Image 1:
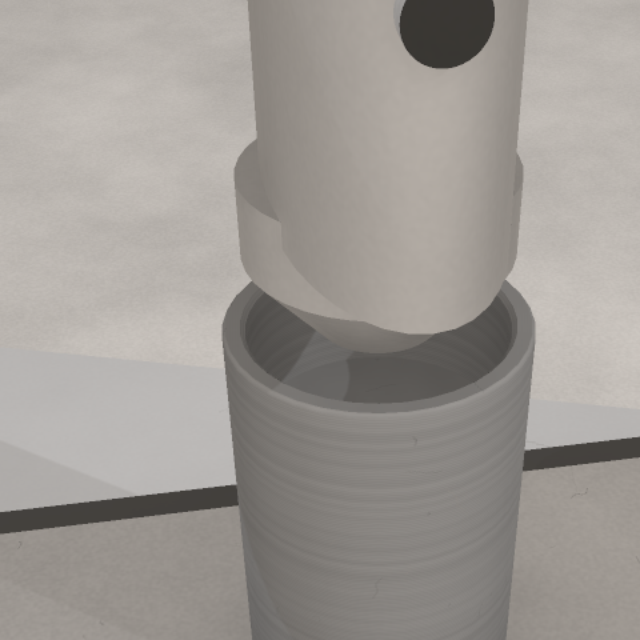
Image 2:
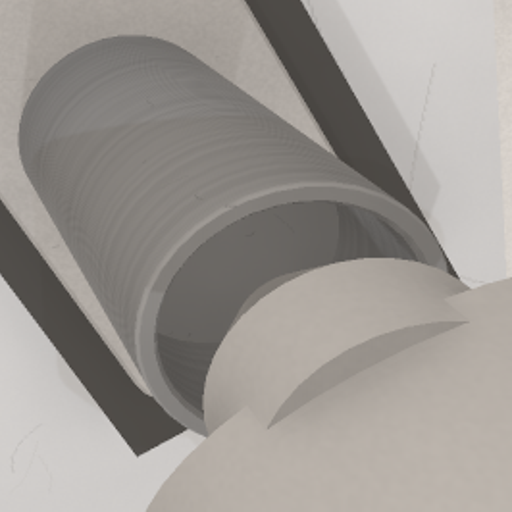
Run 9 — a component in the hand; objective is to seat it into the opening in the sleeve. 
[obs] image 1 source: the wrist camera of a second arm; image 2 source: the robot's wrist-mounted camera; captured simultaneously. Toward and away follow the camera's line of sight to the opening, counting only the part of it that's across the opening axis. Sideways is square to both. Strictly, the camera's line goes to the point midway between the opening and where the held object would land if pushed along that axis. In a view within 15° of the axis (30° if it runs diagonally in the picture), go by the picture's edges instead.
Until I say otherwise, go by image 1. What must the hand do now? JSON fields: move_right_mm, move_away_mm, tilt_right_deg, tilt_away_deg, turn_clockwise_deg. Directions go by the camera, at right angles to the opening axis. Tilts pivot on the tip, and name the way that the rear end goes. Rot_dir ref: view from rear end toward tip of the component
{"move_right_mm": 0.0, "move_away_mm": -0.1, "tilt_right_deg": 0, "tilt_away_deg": 0, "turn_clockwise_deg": 0}
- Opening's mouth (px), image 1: (378, 320)
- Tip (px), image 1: (378, 318)
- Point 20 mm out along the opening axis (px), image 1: (378, 156)
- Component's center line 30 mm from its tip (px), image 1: (378, 58)
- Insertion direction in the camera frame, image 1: [0.02, 0.76, 0.65]
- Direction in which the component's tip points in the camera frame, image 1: [0.02, 0.76, 0.65]
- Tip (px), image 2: (295, 324)
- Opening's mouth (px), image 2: (293, 324)
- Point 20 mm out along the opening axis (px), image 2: (428, 474)
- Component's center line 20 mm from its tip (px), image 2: (431, 475)
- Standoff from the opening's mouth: 0 mm
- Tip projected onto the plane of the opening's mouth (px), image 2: (294, 323)
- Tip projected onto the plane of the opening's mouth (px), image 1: (378, 319)
